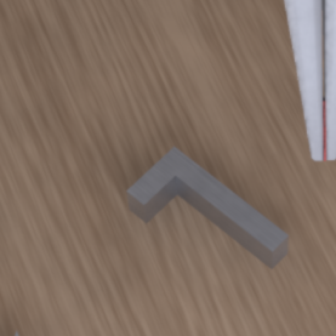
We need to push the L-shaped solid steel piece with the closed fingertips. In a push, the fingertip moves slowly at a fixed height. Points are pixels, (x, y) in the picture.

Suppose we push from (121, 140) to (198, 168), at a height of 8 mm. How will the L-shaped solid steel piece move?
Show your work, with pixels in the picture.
In the picture, it goes mostly right.
The center of mass is at (206, 204).
The push's line passes above the center of mass.
Pushing right, above the center of mass, turns it clockwise.
Answer: It slides, and turns clockwise by about 15° (seen from above).
